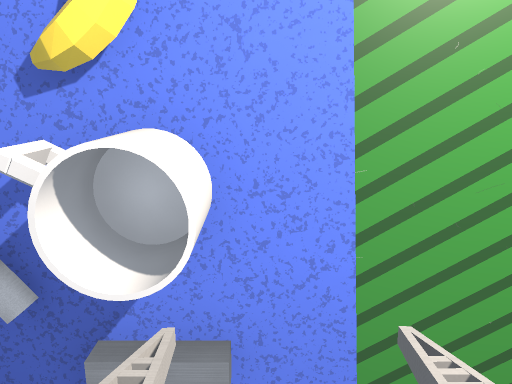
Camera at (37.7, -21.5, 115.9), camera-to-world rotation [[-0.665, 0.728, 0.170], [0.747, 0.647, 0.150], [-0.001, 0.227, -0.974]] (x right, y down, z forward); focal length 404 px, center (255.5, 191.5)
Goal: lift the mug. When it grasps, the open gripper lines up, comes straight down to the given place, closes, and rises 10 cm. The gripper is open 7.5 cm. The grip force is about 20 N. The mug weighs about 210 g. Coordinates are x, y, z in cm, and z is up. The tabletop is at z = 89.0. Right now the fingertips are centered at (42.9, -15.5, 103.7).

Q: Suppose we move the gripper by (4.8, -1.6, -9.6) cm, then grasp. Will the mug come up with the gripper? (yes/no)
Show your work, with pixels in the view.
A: Open fingertips: (133, 280) and (262, 279)
Their height above the table: 5.1 cm
Way in: a finger hits the mug at (119, 300).
Answer: no

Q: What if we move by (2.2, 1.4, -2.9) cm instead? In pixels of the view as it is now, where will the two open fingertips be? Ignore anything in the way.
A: (182, 352) and (360, 351)

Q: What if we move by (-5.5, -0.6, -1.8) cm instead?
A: (270, 194) and (481, 192)

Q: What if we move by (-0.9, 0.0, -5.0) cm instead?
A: (209, 259) and (375, 258)

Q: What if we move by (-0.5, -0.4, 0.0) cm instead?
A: (175, 319) and (400, 318)
